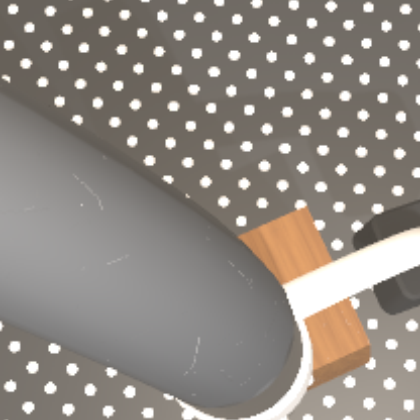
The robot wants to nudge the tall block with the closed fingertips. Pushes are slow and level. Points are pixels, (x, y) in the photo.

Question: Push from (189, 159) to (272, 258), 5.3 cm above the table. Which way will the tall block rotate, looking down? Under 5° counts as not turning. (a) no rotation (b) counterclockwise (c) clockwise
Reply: a
